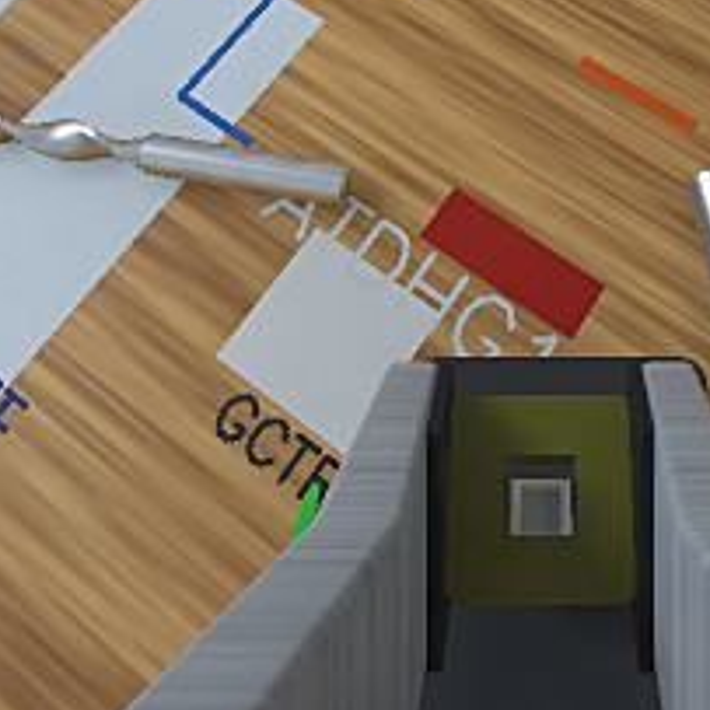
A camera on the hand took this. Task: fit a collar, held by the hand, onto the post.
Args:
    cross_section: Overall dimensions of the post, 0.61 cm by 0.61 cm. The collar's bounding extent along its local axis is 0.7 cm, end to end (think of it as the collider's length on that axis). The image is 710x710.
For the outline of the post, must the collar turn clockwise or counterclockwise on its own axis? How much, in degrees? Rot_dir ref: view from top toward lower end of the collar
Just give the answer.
0°

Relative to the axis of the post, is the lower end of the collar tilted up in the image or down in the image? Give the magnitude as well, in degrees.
0°

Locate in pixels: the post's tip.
[541, 510]

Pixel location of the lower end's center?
[540, 503]

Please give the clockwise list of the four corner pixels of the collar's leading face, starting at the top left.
[456, 410], [624, 410], [631, 605], [449, 605]

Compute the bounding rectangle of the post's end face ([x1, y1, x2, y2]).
[520, 487, 562, 533]

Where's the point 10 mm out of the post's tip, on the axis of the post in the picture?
[541, 495]

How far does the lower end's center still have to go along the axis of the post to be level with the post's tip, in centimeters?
Unclear when looking along the axis: probably 0 to 1.1 cm. A side view would help.

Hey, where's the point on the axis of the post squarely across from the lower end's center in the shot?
[541, 502]

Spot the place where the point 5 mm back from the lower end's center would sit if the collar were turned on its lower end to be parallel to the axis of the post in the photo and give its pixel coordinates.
[540, 496]

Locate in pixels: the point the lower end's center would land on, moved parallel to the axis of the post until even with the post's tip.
[540, 511]

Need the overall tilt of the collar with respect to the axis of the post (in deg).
0°
